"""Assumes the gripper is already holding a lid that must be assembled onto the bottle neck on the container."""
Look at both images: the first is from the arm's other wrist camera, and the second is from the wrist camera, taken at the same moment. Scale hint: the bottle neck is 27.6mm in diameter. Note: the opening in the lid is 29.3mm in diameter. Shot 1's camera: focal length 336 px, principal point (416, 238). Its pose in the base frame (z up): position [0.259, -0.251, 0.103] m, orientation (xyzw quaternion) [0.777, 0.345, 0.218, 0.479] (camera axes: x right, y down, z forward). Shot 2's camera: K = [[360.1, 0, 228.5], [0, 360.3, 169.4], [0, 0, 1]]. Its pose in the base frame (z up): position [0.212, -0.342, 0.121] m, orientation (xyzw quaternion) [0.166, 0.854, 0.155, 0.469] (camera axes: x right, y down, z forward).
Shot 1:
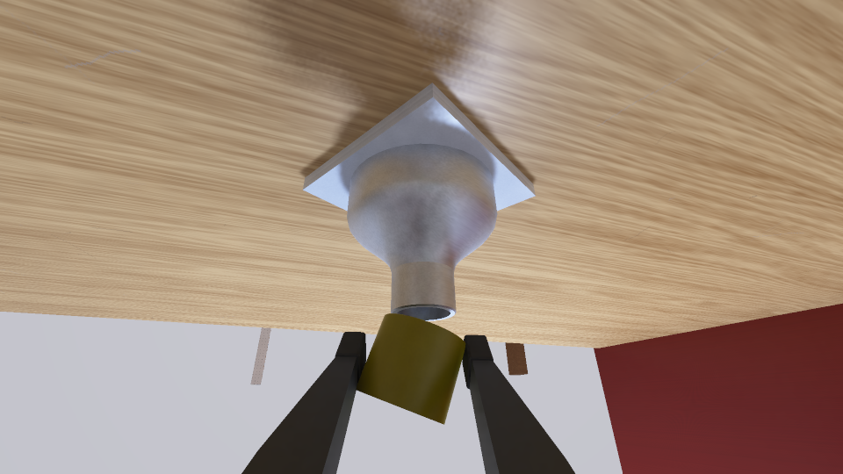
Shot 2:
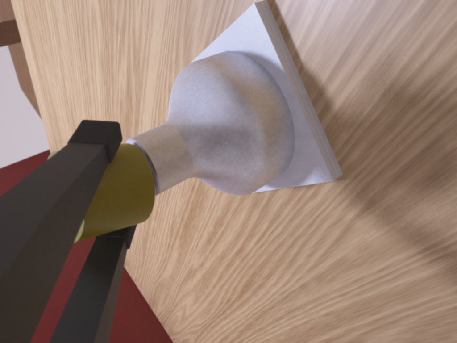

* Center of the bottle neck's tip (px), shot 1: (423, 314)
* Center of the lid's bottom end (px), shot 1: (424, 330)
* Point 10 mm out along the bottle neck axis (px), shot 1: (423, 338)
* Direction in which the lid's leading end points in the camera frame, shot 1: [0.33, -0.84, 0.43]
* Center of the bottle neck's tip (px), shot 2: (141, 168)
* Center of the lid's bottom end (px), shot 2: (131, 183)
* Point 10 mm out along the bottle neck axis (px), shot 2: (120, 178)
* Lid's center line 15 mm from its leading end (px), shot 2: (97, 190)
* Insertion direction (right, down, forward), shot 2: [0.75, -0.42, 0.51]
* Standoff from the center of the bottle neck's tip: 8 mm
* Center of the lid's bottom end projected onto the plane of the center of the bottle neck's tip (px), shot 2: (148, 175)
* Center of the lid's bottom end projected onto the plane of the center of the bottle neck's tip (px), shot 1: (424, 310)

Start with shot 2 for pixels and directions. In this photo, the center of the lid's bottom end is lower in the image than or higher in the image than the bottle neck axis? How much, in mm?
Lower, 4 mm

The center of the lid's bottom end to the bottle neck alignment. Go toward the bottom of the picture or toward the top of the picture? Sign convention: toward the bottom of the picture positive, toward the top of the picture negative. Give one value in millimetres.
-4

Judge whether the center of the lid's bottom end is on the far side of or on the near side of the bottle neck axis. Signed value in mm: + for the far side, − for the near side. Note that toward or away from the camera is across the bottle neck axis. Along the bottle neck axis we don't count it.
-4

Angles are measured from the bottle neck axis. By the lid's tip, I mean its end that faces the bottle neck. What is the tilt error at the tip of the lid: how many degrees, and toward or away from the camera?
14° away from the camera

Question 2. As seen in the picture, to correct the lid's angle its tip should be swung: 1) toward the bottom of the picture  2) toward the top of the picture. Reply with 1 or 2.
2

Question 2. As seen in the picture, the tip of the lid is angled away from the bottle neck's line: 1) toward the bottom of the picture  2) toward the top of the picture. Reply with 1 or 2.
1
